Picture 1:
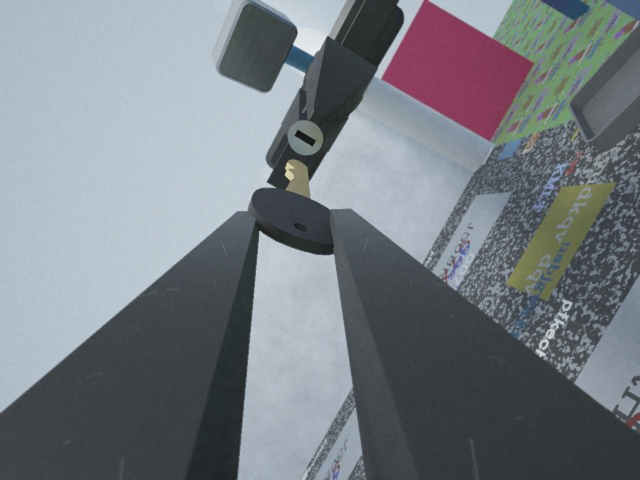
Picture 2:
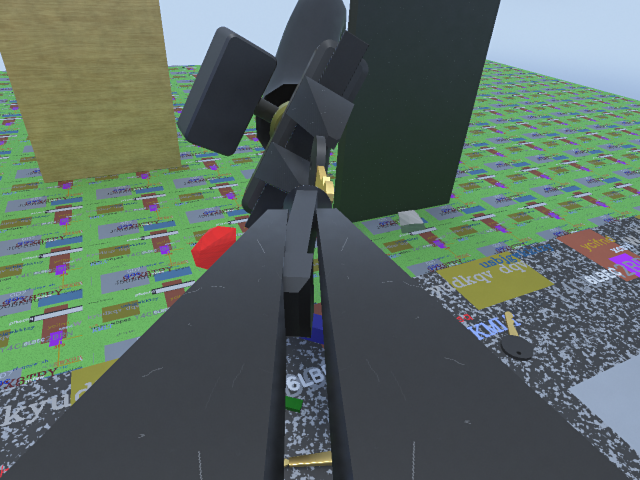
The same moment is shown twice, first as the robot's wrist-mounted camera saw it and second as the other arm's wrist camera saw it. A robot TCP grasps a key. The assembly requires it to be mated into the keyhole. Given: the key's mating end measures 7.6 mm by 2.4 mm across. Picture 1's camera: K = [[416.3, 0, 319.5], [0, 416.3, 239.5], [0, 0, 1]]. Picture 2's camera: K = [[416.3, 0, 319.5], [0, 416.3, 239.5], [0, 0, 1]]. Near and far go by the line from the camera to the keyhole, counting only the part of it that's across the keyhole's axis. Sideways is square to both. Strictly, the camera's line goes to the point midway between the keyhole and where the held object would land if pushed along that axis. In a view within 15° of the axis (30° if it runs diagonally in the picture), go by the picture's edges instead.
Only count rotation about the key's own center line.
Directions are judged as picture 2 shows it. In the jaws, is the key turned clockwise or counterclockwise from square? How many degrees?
23 degrees counterclockwise
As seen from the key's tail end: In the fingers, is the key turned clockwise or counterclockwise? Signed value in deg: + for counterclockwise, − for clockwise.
-23
